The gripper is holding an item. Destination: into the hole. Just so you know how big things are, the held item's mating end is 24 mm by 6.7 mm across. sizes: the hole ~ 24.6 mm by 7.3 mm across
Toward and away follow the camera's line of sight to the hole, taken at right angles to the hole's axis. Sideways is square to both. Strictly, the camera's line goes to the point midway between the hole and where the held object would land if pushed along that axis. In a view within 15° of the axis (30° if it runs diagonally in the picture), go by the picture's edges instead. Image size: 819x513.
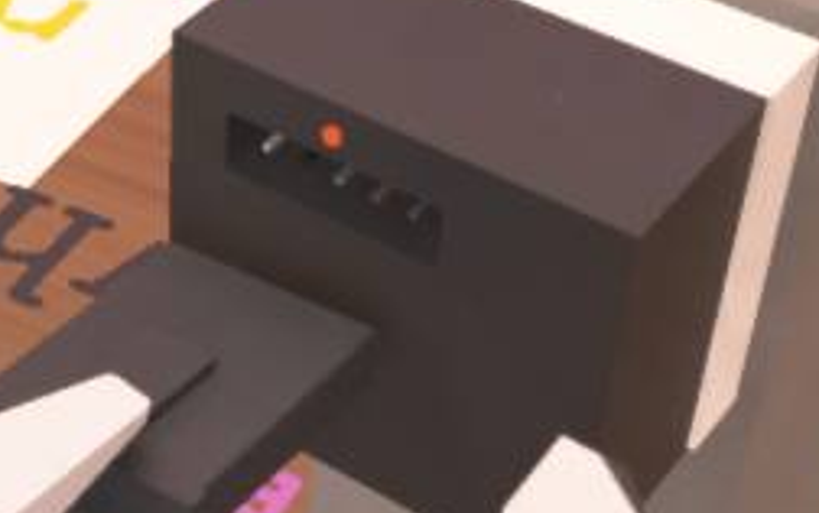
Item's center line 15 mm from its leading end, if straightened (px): (175, 398)
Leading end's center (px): (270, 310)

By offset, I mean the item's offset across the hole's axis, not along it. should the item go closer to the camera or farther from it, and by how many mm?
closer to the camera, 8.0 mm

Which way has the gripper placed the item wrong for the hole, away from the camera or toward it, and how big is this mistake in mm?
Away from the camera, 8.0 mm.
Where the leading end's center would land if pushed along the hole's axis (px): (323, 262)

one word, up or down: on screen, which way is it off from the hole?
down

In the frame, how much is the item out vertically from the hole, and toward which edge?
4.9 mm, toward the bottom edge

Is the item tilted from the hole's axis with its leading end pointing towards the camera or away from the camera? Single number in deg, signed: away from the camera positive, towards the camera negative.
3
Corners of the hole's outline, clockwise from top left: (226, 110), (443, 210), (436, 269), (224, 168)
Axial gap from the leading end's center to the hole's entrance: 9.0 mm
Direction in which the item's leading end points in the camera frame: [0.62, -0.43, 0.66]

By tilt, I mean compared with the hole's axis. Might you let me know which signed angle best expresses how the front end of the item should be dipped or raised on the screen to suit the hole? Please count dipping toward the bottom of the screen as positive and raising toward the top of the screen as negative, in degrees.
-2°

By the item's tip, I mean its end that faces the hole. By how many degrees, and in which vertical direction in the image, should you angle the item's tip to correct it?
2° up
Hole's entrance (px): (329, 188)

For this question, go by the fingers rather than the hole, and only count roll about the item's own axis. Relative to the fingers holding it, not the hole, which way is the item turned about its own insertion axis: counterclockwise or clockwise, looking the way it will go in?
Counterclockwise

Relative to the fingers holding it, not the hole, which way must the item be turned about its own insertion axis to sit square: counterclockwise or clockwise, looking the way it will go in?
Clockwise

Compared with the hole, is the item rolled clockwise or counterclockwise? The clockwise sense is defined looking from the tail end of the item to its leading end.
Counterclockwise

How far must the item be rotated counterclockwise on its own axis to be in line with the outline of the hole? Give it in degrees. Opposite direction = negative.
-4
